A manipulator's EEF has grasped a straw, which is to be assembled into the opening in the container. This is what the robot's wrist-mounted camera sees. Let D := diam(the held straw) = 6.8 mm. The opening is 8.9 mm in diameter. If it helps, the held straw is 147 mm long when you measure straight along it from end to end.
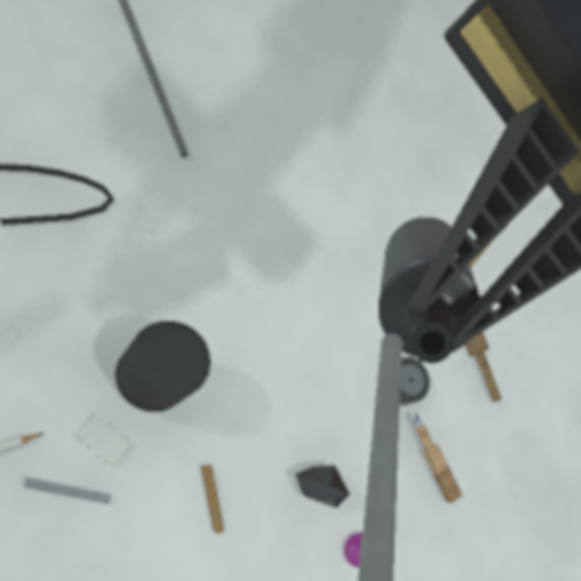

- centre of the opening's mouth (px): (432,343)
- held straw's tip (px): (391,343)
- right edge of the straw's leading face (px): (402,343)
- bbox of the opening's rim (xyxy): [419, 330, 445, 355]
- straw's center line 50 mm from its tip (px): (385,431)
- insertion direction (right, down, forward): [0.04, -0.48, 0.88]
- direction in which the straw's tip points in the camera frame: [0.05, -0.56, 0.83]
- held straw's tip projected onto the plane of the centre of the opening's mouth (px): (392,329)
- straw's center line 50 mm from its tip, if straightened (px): (386,416)
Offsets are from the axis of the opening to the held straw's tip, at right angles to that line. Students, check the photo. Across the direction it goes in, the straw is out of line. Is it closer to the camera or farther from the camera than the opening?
Closer
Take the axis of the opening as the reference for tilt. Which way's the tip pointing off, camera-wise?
Toward the camera.
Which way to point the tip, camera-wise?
Away from the camera.
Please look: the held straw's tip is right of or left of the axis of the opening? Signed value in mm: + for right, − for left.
-13.3
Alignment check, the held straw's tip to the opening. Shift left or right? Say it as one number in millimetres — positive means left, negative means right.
-13.3
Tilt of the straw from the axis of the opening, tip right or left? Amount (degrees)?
0°
